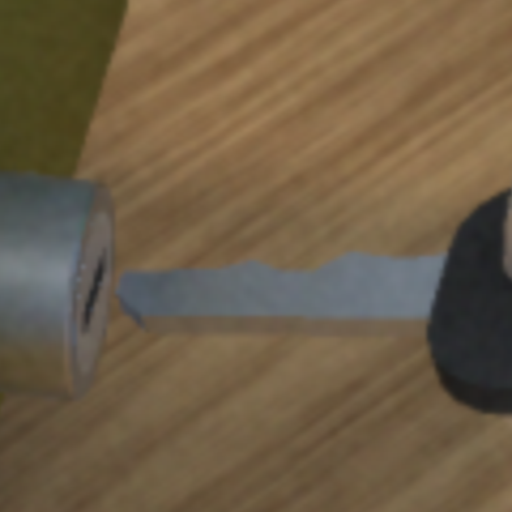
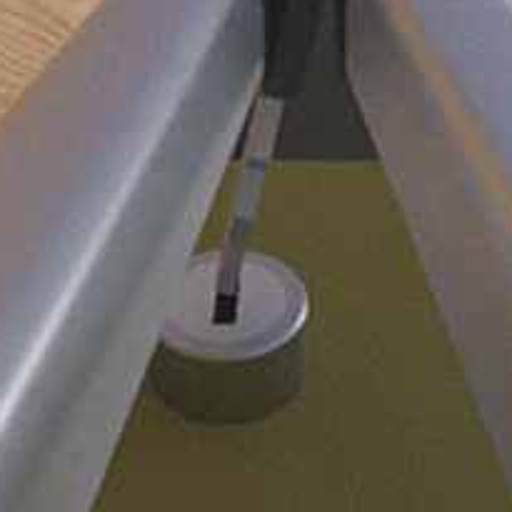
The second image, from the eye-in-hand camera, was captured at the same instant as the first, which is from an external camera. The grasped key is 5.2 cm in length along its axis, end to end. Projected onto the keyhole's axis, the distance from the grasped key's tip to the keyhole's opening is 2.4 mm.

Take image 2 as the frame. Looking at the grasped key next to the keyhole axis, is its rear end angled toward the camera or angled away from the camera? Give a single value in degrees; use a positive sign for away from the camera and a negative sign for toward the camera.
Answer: 3

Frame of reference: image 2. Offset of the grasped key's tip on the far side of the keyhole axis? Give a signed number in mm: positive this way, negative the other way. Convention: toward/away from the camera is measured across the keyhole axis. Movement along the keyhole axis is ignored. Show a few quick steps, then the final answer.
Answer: Image 2: leading end at (225, 287), keyhole at (226, 299)
Image 1: leading end at (122, 291), keyhole at (93, 292)
Let g be the gap along the axis, d the offset away from image 2's camera, and s the offset to the right in image 2
s ≈ -0.1 mm
In image 2 it looks 1.4 mm out along the axis: 0.76 g + 0.66 d = 1.4
In image 1 it looks 2.4 mm out along the axis: 0.98 g - 0.12 d - 0.14 s = 2.4
Solving: g = 2.4 mm, d = -0.6 mm
Final answer: -0.6

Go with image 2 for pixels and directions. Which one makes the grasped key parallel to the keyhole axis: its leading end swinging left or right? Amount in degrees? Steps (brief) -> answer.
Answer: Leading end at (225, 287)
30 mm back along its center line: (280, 56)
If it were straight, that would be at (217, 59)
The difference has a component of 63.4 px right
At about 9.59 px/mm, that's 63.4 / 9.59 = 6.6 mm
Its rear end leans asin(6.6 / 30) = 13° that way, so its leading end points left
Final answer: 13° right
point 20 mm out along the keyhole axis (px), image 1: (327, 321)
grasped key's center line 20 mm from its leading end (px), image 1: (348, 293)
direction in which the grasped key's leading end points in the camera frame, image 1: [-0.94, -0.03, 0.33]
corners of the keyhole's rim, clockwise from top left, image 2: (217, 275), (240, 275), (235, 324), (211, 324)
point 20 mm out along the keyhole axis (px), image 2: (221, 155)
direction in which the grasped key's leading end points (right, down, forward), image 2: [-0.22, 0.91, 0.36]
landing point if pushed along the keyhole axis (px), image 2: (226, 303)
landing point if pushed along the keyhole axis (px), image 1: (95, 287)

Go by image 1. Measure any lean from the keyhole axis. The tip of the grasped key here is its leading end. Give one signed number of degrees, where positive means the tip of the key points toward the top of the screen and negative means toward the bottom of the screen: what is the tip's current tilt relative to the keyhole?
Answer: -6

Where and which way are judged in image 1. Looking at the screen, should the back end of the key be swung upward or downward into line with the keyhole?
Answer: downward
